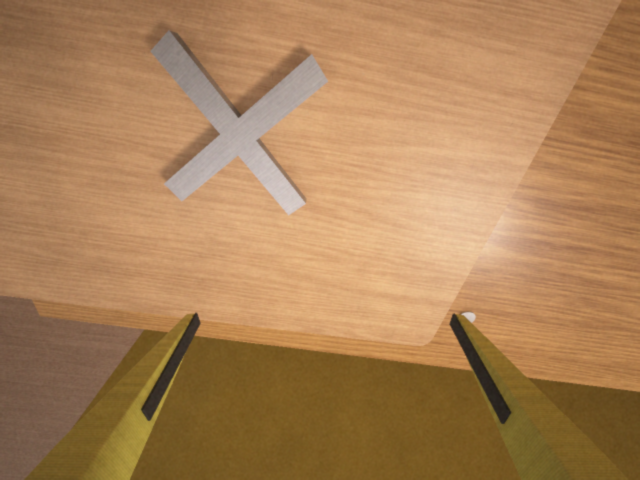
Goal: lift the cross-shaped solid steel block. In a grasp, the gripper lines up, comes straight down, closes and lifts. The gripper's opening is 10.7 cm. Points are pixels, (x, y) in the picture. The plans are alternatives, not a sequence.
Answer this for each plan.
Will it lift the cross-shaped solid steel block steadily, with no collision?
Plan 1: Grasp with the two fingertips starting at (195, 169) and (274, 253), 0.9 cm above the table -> No
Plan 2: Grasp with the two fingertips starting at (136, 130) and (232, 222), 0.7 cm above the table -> No
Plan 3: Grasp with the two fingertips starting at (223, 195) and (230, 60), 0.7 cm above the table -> Yes
